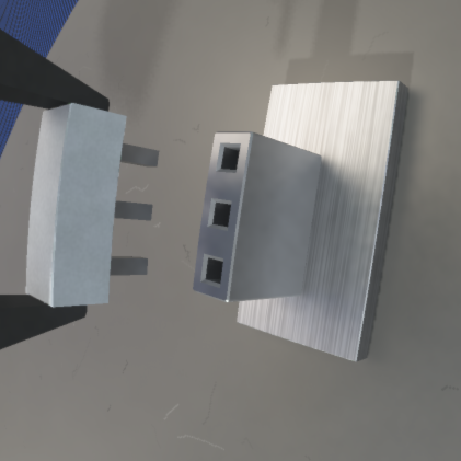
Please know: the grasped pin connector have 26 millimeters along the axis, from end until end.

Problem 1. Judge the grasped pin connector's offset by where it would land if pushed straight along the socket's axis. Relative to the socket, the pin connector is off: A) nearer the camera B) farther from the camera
B
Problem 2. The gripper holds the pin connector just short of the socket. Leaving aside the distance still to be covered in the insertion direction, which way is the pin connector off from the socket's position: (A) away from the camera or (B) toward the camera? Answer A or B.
A
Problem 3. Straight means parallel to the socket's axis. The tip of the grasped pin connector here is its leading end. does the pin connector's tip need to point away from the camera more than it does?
no
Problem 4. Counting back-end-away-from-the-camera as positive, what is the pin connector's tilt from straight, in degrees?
-2 degrees
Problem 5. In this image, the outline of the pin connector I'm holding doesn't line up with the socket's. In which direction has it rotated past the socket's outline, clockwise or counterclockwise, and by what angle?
Counterclockwise, 3°.
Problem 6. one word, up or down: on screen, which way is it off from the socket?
down
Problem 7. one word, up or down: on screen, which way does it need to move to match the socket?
up
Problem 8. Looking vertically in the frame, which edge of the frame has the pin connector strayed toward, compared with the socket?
The bottom edge
